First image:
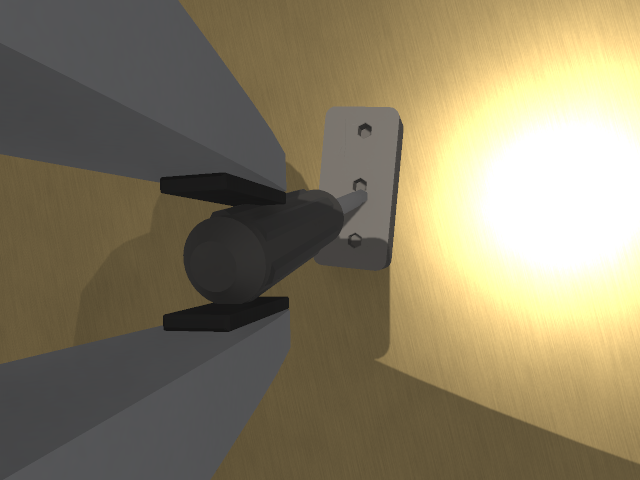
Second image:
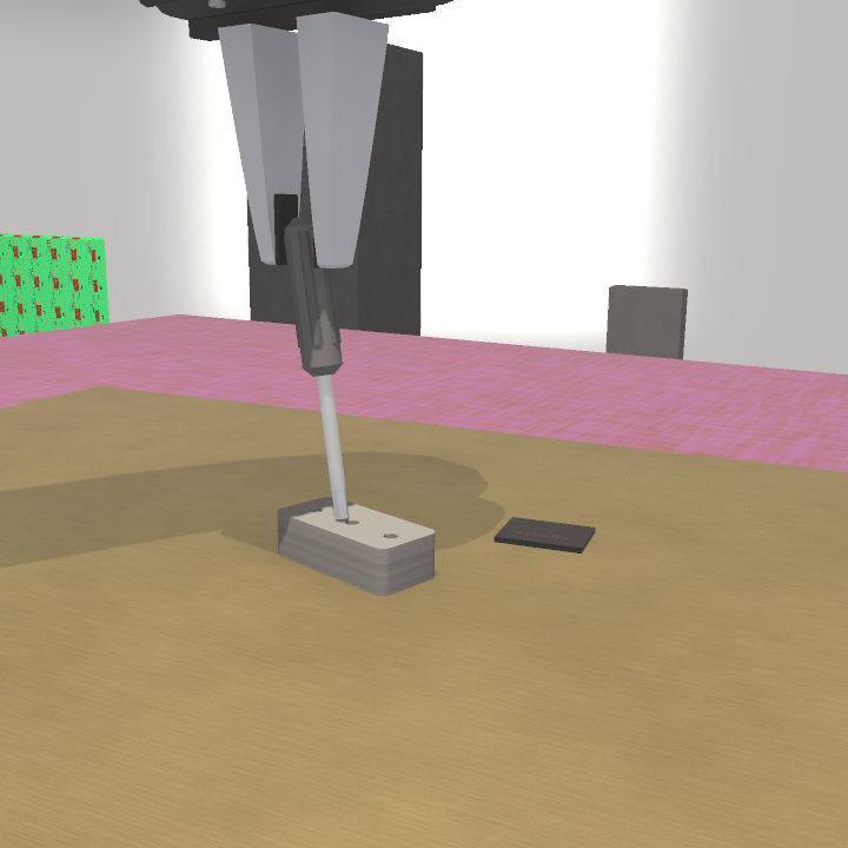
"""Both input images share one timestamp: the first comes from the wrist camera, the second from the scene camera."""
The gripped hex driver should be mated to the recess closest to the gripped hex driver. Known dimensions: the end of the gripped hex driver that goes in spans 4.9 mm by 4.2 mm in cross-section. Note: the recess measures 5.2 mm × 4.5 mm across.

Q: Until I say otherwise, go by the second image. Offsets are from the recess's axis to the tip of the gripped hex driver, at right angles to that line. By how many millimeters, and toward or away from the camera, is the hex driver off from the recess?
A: 2 mm away from the camera.
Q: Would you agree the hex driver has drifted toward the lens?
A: No
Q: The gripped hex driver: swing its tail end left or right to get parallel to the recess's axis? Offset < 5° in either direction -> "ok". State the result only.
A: right
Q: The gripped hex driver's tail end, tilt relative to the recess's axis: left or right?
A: left
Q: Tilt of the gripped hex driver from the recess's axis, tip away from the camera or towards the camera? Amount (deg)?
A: towards, 9°
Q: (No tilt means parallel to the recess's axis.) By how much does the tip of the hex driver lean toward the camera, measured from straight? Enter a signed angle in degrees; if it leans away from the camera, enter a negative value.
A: 9°
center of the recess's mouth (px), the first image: [359, 185]
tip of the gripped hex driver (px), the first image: [361, 196]
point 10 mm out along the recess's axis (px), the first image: [353, 181]
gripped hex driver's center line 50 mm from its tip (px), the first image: [317, 217]
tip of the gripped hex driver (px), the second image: [342, 518]
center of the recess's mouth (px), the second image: [352, 522]
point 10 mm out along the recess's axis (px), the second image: [351, 493]
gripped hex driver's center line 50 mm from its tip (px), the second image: [323, 369]
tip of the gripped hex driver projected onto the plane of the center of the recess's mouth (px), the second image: [342, 520]
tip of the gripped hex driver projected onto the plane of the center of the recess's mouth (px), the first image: [361, 196]
